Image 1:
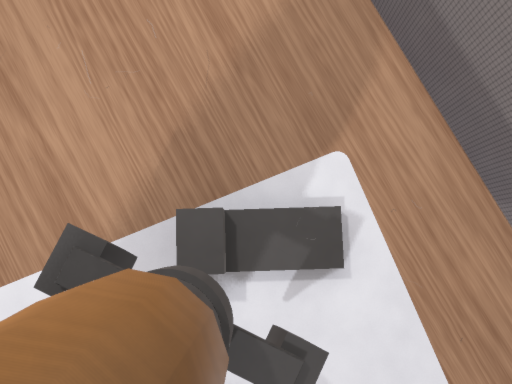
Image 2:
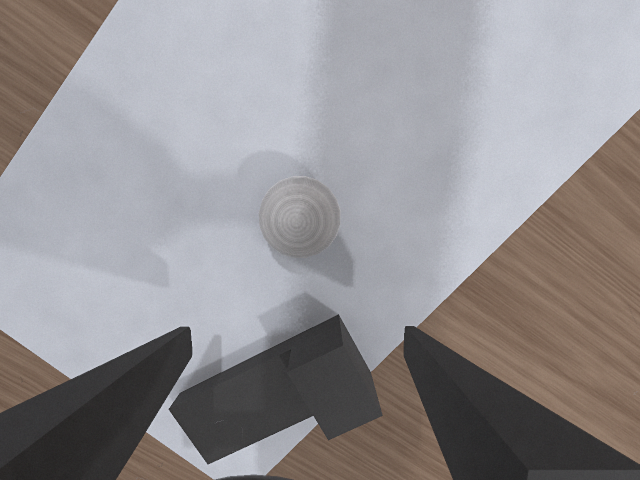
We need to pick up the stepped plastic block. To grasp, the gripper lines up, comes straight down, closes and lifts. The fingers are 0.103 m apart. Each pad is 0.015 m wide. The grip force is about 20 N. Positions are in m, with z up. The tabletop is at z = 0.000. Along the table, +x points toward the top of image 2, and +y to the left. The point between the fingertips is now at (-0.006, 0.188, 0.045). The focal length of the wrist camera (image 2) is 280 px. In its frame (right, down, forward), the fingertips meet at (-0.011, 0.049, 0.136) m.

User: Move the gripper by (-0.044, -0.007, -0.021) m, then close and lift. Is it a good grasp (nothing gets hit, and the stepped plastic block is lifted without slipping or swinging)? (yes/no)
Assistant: yes

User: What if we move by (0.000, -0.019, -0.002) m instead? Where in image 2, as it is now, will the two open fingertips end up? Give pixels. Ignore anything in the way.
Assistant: (232, 338) and (441, 337)

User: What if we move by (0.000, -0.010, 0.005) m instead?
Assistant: (208, 346) and (429, 346)
